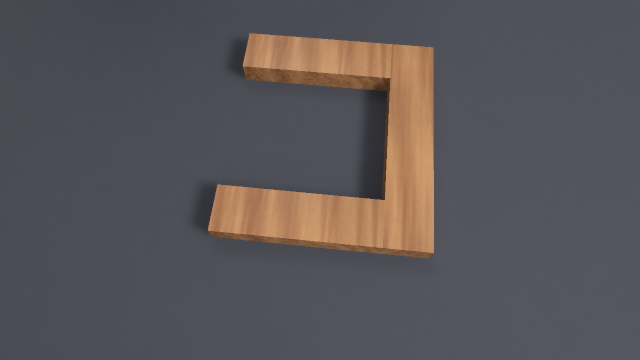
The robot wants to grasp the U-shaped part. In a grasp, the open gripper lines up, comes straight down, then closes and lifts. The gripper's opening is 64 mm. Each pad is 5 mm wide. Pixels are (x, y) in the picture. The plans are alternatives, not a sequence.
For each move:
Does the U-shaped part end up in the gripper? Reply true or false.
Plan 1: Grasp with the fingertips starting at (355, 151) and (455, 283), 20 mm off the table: false
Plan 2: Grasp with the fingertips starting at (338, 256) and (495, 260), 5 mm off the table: false
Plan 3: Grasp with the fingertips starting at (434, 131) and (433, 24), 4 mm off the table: false
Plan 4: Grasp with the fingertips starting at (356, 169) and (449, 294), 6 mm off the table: true
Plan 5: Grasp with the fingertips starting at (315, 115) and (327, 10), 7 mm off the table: true
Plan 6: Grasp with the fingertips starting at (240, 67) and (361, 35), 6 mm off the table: false
